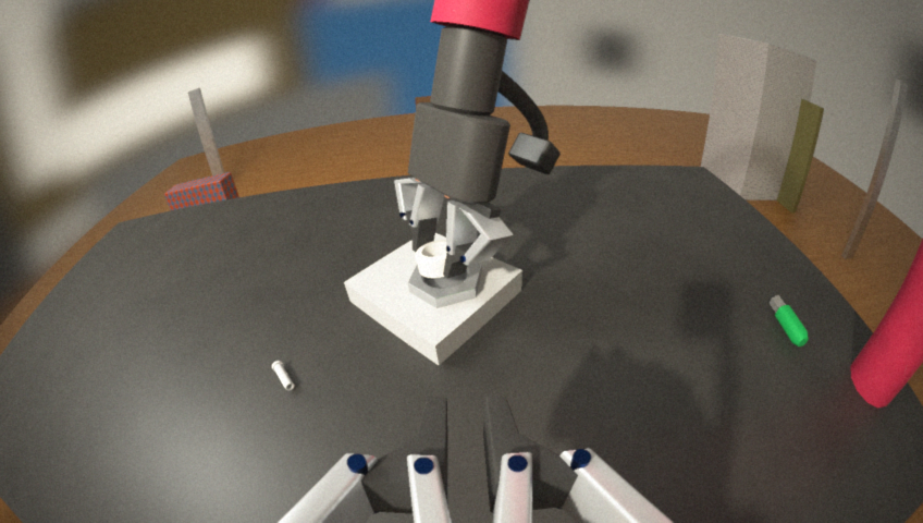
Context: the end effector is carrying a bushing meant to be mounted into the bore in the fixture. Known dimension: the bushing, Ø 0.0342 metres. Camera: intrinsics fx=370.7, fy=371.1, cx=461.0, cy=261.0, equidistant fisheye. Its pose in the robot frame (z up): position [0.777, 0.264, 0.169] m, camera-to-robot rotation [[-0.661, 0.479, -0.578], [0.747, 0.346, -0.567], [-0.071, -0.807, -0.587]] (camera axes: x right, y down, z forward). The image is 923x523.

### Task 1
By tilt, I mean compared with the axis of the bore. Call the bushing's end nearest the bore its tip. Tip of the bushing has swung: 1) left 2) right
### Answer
2

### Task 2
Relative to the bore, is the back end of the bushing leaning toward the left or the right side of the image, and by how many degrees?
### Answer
Toward the left side, 5 degrees

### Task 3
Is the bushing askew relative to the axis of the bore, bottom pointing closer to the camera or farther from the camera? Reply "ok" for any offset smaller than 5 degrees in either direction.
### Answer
closer

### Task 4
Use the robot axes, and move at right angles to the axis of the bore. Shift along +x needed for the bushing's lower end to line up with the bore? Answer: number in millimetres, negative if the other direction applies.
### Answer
-2.6

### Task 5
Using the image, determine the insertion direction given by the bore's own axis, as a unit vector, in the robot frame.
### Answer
[0.00, 0.00, -1.00]

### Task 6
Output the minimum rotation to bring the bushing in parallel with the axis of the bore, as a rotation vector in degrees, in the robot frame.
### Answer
[-10, 2, 0]

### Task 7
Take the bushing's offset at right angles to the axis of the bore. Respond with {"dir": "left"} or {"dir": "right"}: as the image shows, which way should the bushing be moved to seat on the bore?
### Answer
{"dir": "right"}

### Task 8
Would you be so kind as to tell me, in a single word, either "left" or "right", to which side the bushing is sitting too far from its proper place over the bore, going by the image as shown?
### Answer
left

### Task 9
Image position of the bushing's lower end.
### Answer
(441,265)

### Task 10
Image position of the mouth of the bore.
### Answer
(445,272)

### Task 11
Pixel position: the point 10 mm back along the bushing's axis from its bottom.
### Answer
(438,254)

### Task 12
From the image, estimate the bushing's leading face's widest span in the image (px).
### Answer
45 px

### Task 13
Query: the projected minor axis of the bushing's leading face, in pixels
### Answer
20 px

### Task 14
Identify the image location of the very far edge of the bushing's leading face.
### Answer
(440,256)

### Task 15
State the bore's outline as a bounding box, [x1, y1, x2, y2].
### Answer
[423, 259, 467, 287]

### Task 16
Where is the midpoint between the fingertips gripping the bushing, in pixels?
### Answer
(437,260)

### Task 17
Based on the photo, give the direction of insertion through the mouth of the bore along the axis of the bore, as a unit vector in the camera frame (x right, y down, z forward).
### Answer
[0.07, 0.81, 0.59]

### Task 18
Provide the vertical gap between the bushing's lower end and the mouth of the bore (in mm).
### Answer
8.2 mm

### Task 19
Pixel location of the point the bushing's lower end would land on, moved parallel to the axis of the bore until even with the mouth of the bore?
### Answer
(442,274)

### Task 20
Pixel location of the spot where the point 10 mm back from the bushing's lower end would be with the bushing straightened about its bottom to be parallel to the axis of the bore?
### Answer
(439,255)
